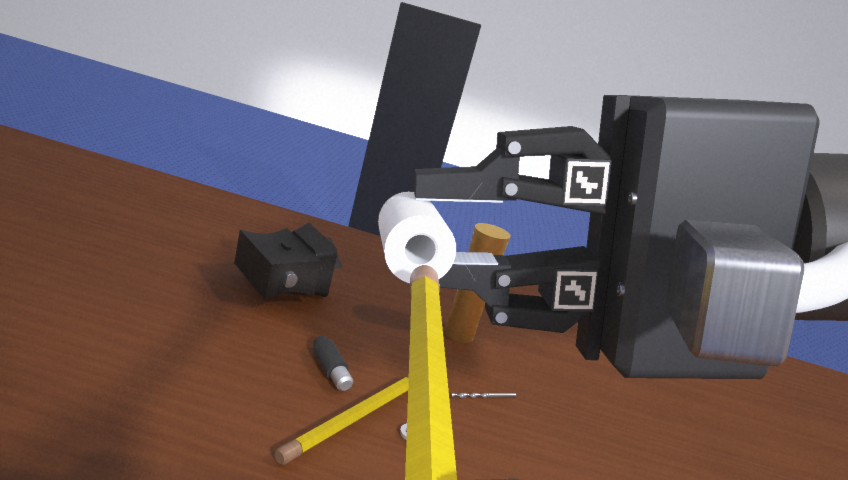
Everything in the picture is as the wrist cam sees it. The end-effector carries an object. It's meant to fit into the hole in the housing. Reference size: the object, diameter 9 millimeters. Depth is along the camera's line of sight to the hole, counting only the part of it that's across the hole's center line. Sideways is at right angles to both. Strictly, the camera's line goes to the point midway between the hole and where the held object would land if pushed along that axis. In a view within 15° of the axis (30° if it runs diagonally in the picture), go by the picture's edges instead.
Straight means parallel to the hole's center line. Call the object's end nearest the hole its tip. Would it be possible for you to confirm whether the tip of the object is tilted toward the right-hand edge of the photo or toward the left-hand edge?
It is tilted toward the right-hand edge.

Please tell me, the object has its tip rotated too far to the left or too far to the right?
Too far to the right.

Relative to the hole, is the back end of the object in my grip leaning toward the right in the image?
No

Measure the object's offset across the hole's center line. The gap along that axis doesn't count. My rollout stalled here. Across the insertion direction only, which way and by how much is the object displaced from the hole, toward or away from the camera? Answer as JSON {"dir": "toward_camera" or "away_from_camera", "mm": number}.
{"dir": "away_from_camera", "mm": 5.6}

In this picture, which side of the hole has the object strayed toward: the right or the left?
It has strayed toward the left.

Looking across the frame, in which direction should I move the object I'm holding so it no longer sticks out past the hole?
To the right.

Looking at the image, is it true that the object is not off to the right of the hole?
Yes

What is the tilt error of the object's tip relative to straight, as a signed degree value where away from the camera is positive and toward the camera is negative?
+3°

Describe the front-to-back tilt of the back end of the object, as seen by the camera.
Leaning toward the camera
